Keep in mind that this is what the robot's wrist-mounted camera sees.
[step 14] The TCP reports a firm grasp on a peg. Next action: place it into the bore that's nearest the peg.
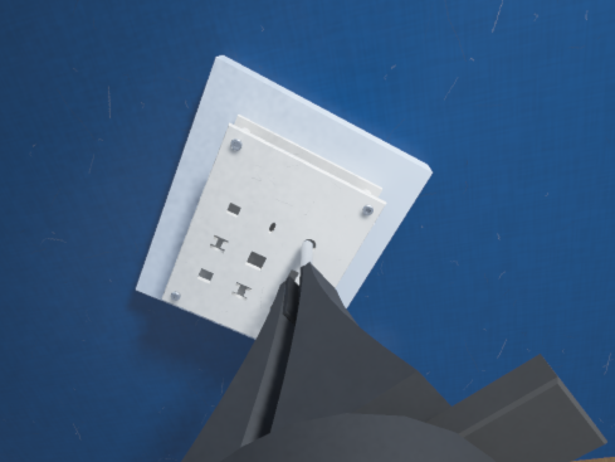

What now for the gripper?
Tilt the peg's tail end 2° left and 2° to the far side, pivoting on its tip. Move the peg 0.9 mm right and 0.8 mm to the far side. Then slide it straight in.
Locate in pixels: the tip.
(307, 245)
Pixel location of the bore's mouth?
(309, 245)
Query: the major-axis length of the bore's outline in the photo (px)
14
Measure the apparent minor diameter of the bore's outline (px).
12
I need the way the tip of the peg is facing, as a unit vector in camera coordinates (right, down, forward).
[-0.01, -0.46, 0.89]
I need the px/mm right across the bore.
2.4
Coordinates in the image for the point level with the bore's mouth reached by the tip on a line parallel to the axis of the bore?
(307, 243)
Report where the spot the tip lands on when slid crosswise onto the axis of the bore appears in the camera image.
(309, 247)
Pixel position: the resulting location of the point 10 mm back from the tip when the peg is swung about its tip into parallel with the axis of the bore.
(305, 256)
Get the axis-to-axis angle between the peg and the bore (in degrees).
3
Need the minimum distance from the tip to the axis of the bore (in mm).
1.2
